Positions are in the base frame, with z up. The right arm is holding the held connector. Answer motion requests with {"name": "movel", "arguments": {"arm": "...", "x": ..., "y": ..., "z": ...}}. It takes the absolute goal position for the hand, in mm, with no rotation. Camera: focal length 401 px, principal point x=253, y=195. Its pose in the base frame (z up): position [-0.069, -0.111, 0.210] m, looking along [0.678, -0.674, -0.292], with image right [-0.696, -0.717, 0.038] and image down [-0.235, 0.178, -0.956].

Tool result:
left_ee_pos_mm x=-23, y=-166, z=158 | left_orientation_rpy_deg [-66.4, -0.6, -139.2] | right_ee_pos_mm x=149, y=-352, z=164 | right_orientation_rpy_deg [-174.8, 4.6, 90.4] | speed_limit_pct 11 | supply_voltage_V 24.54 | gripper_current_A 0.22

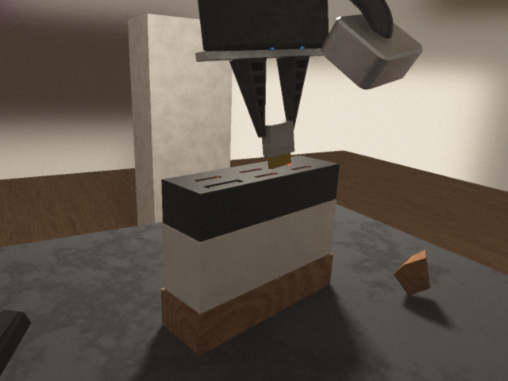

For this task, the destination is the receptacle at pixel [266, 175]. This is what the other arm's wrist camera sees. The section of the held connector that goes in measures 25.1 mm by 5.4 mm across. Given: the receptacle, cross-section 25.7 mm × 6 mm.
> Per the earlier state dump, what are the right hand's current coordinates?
x=149, y=-352, z=164
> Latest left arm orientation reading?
[-66.4, -0.6, -139.2]
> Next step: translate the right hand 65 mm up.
{"name": "movel", "arguments": {"arm": "right", "x": 149, "y": -352, "z": 229}}
